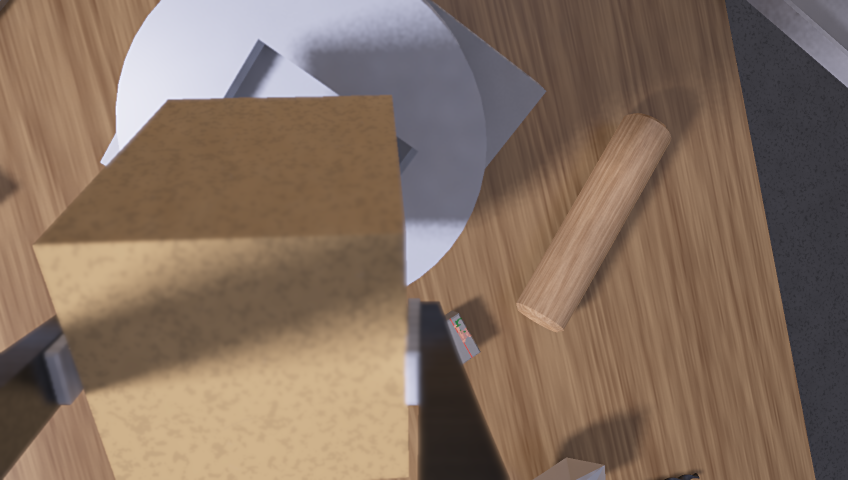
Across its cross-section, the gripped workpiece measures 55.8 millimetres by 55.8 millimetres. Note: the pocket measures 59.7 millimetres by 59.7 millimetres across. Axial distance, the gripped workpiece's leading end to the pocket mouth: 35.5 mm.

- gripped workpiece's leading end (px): (292, 196)
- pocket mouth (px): (291, 171)
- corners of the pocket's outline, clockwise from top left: (258, 38), (418, 151), (320, 284), (168, 190)
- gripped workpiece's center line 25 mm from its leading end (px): (281, 242)
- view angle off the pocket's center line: 21°
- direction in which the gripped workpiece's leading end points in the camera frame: [-0.07, -0.50, 0.86]
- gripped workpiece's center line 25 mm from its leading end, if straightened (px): (272, 231)
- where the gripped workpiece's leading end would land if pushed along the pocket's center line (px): (313, 160)

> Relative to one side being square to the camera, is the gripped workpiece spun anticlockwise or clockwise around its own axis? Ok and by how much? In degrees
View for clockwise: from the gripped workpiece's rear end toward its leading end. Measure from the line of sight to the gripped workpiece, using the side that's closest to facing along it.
18° anticlockwise

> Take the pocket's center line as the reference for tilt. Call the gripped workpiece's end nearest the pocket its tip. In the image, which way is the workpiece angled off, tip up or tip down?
Tip up

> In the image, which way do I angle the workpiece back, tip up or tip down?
Tip down

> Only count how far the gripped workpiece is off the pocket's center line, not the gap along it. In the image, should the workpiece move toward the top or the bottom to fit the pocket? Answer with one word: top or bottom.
bottom

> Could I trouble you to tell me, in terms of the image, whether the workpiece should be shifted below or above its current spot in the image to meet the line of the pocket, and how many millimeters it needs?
Below, 3.6 mm

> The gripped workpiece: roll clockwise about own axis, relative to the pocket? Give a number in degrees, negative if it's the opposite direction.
-36

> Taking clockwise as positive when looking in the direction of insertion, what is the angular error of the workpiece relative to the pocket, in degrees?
-36°
